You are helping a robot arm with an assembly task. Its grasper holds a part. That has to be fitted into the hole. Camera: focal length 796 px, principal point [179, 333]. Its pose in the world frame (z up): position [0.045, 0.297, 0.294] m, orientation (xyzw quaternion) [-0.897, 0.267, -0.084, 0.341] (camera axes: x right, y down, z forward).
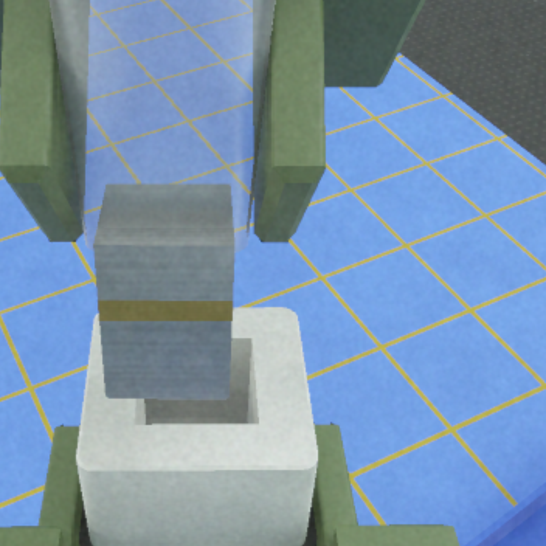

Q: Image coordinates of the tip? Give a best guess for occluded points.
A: [169, 362]
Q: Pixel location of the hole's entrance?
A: [196, 379]
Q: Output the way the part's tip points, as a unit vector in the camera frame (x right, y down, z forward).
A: [0.01, 0.81, 0.59]
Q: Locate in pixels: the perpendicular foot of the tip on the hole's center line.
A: [195, 325]
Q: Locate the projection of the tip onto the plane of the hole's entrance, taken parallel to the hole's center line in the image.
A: [171, 416]
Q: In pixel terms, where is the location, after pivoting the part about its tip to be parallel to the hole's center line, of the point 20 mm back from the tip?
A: [163, 222]
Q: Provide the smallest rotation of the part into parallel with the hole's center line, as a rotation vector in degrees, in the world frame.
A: [5, -4, 0]
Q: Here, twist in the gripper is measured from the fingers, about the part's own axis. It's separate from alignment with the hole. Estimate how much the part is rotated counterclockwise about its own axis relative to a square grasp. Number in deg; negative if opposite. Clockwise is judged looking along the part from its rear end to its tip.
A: 0
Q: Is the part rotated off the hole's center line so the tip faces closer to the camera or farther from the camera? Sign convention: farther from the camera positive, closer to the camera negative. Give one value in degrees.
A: -7
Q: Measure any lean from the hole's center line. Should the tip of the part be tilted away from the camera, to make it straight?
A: Yes
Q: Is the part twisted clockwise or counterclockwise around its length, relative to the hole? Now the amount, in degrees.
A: 0 degrees
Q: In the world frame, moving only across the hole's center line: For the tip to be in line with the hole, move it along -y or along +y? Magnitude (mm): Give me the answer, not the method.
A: 3.7 mm +y
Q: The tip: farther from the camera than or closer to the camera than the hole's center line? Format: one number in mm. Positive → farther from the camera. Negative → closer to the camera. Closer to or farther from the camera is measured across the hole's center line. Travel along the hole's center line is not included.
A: -6.4
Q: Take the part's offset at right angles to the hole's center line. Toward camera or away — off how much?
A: 6.4 mm toward the camera.
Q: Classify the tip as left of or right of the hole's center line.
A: Left
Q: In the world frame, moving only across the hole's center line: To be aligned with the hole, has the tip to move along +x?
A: Yes
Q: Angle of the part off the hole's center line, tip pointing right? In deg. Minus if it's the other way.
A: -1
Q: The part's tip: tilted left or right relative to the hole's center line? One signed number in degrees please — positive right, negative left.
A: -1
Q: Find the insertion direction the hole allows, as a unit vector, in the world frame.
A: [-0.07, -0.08, -0.99]
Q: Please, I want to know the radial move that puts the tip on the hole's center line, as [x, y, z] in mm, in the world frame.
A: [6.2, 3.7, -0.7]
